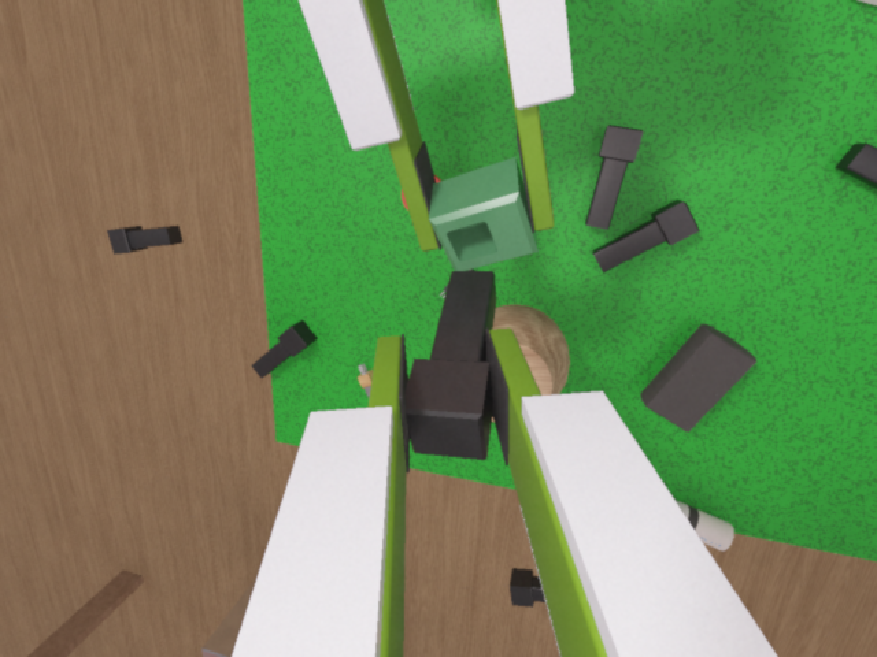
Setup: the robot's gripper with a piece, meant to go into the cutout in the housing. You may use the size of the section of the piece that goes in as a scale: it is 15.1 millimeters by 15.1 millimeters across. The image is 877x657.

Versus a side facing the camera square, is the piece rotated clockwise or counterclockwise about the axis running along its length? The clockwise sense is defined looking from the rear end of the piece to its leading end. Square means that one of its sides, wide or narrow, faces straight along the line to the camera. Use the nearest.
counterclockwise
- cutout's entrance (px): x=472, y=242
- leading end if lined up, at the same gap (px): x=472, y=283
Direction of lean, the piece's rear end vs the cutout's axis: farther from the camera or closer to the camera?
closer
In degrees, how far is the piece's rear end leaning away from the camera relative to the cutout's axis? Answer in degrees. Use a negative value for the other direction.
-4
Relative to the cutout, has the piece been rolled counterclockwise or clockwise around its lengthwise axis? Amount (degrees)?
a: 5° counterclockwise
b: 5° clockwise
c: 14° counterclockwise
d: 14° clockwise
d
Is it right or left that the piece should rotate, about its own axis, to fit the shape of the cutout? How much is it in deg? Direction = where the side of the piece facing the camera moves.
left, 14°
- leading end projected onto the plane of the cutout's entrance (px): x=474, y=246
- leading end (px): x=474, y=287
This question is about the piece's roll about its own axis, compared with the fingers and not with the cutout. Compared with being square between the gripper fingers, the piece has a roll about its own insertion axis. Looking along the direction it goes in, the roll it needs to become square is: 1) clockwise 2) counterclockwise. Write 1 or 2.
1
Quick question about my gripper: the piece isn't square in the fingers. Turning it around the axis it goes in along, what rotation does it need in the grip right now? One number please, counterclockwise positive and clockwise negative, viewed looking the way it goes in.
-5°
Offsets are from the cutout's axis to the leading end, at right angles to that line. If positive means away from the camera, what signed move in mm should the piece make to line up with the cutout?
-1.9 mm
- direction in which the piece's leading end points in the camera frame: [0.19, -0.71, 0.68]
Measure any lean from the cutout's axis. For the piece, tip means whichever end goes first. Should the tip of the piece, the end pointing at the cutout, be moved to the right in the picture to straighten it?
No
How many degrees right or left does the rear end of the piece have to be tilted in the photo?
7° right.
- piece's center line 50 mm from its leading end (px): x=451, y=403
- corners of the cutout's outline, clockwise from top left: x=445, y=232, x=486, y=220, x=498, y=252, x=459, y=262
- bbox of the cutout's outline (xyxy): [445, 220, 498, 262]
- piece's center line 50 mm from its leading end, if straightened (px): x=473, y=412
